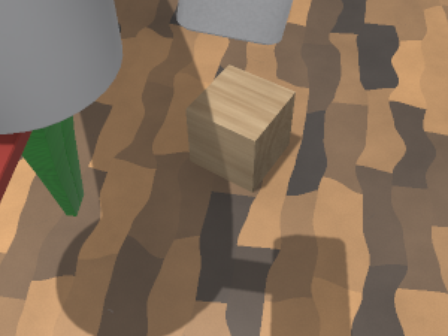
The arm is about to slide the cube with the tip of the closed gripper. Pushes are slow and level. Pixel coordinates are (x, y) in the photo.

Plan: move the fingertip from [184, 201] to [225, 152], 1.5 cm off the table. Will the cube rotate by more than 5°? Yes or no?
No
